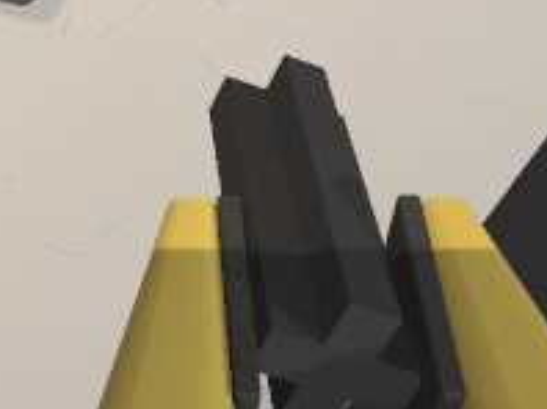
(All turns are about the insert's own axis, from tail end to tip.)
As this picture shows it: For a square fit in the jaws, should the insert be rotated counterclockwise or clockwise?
Counterclockwise
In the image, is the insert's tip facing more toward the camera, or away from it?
Away
